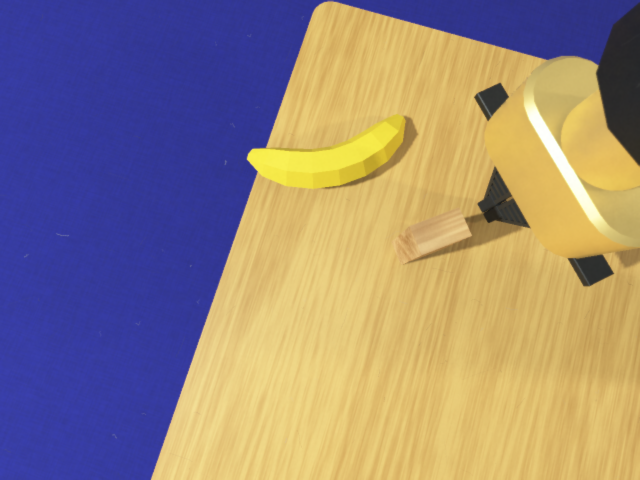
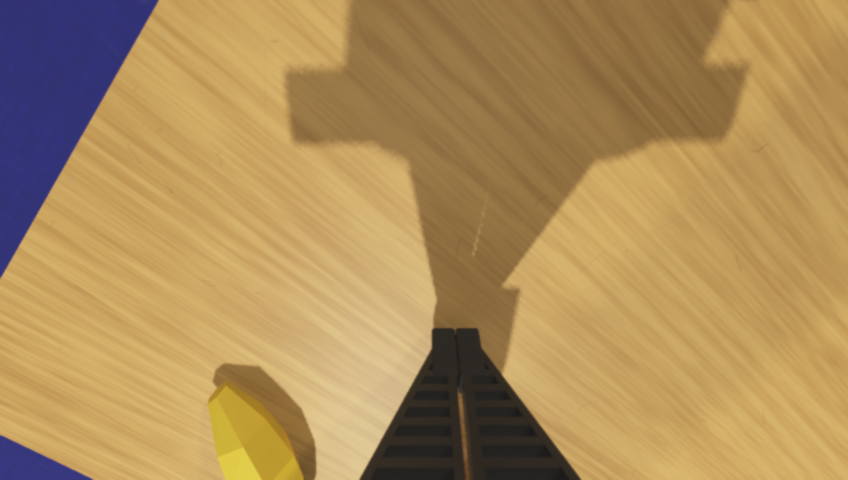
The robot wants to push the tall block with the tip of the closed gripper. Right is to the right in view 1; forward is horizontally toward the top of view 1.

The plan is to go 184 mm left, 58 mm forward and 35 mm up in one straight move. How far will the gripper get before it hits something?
About 91 mm
